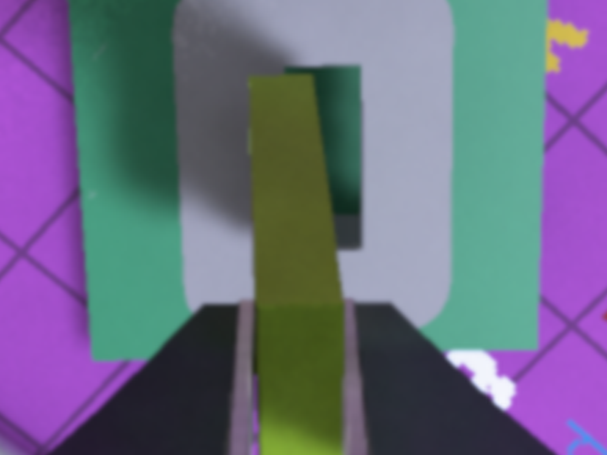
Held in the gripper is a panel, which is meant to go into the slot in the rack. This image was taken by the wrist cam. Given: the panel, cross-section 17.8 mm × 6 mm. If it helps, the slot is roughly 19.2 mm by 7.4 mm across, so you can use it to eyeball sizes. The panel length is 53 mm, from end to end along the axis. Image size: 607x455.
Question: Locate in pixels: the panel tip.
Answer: x=281, y=162

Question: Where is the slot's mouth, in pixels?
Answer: x=324, y=160

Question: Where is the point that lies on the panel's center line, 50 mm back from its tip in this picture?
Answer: x=299, y=401

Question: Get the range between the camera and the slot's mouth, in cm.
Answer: 17.7 cm

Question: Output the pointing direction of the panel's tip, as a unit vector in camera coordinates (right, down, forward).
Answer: [-0.06, -0.37, 0.93]

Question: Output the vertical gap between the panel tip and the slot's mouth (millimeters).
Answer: 2.2 mm

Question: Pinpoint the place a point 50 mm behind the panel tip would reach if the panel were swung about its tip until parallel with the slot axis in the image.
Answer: x=286, y=391

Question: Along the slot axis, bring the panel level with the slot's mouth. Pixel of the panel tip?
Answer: x=281, y=155

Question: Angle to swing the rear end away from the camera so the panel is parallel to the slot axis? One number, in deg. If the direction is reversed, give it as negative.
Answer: -1

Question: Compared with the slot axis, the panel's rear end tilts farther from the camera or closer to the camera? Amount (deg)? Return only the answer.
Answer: Farther, 1°

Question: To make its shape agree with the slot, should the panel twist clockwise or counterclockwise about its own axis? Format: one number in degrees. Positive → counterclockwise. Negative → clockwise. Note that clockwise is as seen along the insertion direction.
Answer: 1

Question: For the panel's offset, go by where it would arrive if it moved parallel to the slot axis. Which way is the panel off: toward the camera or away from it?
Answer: Toward the camera, 0.7 mm.

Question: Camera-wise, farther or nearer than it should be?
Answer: Nearer

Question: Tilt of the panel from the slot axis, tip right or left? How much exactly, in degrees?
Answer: Left, 1°

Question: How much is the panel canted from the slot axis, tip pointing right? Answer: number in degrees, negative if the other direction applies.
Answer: -1

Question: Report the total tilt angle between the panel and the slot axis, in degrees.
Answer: 1°
